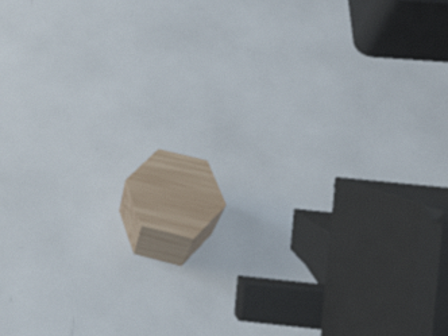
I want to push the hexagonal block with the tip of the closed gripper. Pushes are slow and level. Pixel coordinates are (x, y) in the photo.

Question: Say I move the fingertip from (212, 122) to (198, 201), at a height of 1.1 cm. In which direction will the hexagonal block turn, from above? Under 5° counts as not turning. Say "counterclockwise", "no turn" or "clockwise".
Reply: clockwise
